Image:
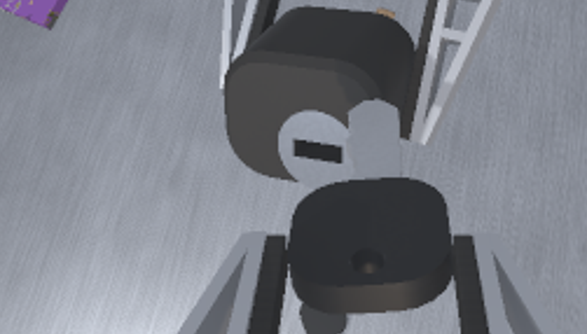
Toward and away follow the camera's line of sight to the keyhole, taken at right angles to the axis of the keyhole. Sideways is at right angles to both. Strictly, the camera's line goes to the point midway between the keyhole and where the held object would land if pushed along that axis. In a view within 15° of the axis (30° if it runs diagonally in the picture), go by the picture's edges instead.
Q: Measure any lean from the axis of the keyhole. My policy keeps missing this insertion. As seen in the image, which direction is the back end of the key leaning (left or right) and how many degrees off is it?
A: Right, 14.7 degrees
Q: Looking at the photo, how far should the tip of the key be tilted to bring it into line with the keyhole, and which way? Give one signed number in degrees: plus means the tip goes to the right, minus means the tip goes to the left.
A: 14.7°
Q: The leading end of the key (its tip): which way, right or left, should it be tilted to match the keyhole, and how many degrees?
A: Right, 14.7°
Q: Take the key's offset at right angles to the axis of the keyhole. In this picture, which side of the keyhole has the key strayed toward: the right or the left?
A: It has strayed toward the right.
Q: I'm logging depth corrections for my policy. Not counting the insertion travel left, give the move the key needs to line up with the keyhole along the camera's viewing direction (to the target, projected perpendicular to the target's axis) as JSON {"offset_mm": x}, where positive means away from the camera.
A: {"offset_mm": 13}
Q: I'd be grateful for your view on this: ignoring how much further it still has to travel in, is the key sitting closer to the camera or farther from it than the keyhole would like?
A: closer
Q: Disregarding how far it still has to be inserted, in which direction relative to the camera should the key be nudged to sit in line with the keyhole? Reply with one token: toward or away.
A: away
